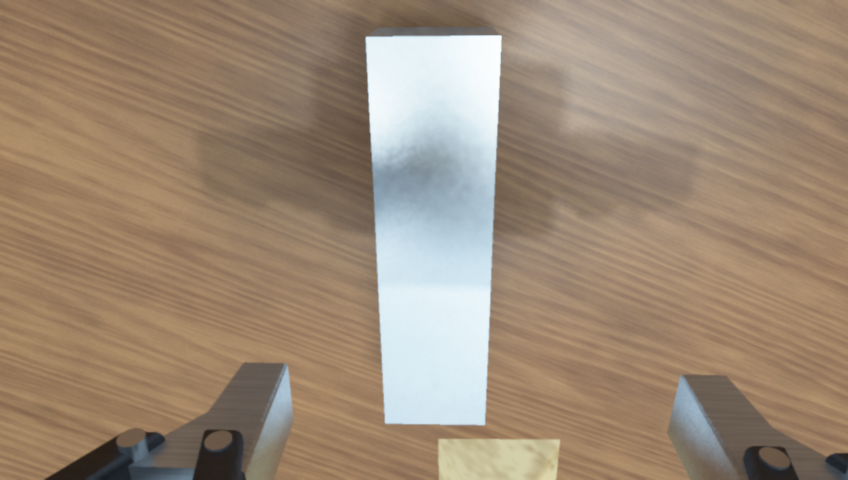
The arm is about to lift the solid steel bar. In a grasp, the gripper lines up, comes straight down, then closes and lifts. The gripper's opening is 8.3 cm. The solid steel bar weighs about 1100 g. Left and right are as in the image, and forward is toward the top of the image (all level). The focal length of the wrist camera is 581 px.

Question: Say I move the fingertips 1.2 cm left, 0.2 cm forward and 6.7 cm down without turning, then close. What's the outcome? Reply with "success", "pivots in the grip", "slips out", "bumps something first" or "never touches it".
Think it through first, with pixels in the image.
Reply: Open fingertips: (303, 251) and (561, 257)
Their height above the table: 2.2 cm
Way in: clear.
The fingers overlap it by 0.8 cm from their tips.
Width at the pads: 3.5 cm
Once gripped, the pads press on it head-on.
Weight: about 1100 g
Center of mass: (434, 239), 0.2 cm horizontally from the middle of where it's gripped
The pads can hold that.
Answer: success

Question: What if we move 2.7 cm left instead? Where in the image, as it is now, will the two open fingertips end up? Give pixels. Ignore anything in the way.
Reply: (170, 391) and (548, 402)

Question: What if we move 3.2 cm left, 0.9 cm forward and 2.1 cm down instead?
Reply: (176, 305) and (515, 314)

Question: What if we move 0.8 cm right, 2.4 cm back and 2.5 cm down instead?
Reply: (351, 406) and (655, 415)

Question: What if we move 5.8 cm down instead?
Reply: (335, 271) and (605, 278)

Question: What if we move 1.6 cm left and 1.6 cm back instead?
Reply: (227, 447) and (589, 458)
